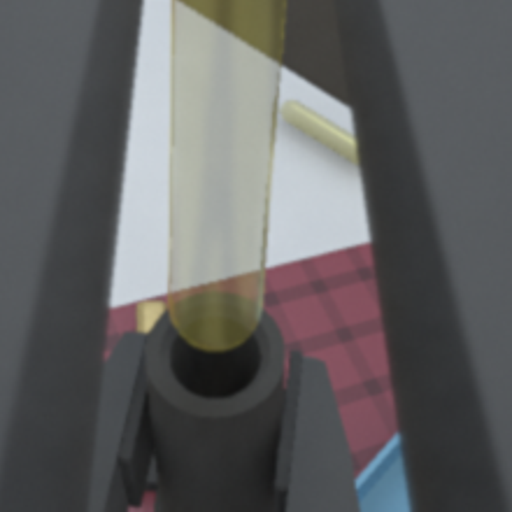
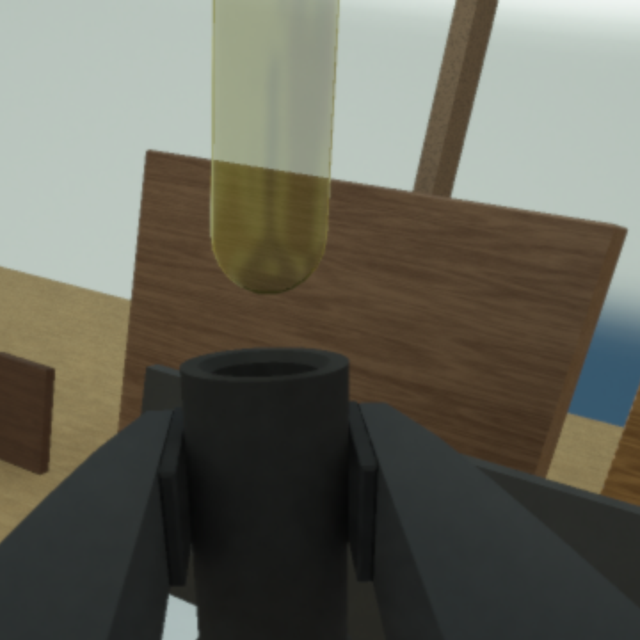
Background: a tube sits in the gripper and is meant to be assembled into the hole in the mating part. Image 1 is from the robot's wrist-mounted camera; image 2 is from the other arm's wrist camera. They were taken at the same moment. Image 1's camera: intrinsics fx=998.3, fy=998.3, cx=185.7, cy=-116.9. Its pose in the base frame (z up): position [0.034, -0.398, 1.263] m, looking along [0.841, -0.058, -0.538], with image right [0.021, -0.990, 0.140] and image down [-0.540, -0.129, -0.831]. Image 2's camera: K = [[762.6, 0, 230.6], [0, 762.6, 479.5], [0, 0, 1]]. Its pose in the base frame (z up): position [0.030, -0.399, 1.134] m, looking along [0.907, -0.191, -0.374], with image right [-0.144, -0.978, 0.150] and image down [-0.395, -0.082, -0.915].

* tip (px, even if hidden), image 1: [213, 329]
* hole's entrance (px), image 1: [214, 350]
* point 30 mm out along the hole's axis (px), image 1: [208, 221]
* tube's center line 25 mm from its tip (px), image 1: [218, 215]
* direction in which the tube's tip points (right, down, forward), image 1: [-0.02, 0.88, 0.48]
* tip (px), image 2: [267, 293]
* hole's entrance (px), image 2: [263, 362]
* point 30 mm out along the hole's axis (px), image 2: [256, 123]
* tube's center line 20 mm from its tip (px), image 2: [272, 124]
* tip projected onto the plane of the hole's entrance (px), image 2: [269, 367]
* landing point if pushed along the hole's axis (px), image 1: [215, 368]
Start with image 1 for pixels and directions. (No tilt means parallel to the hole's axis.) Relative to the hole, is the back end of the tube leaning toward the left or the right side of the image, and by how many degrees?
Toward the right side, 4 degrees
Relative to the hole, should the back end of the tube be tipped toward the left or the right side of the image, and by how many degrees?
Toward the left side, 4 degrees
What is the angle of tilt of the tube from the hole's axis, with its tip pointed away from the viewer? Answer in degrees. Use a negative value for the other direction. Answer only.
0
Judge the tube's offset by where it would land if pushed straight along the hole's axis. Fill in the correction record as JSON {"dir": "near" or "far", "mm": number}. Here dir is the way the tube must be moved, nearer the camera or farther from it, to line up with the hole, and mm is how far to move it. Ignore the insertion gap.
{"dir": "far", "mm": 3}
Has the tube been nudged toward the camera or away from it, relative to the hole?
Toward it
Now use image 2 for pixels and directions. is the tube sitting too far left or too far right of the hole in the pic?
too far right
